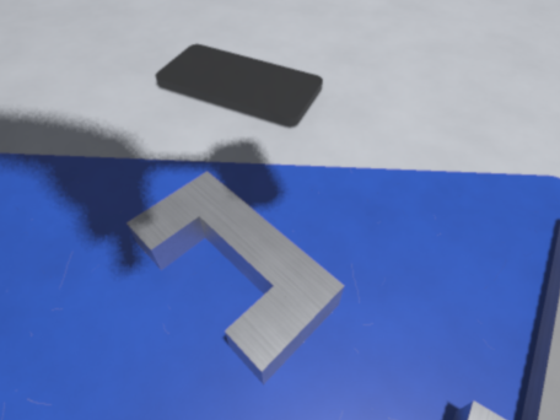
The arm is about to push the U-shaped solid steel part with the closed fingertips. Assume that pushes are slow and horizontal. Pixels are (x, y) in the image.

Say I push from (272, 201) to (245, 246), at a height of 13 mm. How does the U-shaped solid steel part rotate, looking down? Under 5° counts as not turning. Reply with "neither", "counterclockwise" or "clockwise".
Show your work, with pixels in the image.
In the image, it goes mostly down.
The center of mass is at (238, 257).
The push's line passes through the center of mass.
Pushing down, through the center of mass, slides it with almost no turn.
Answer: neither
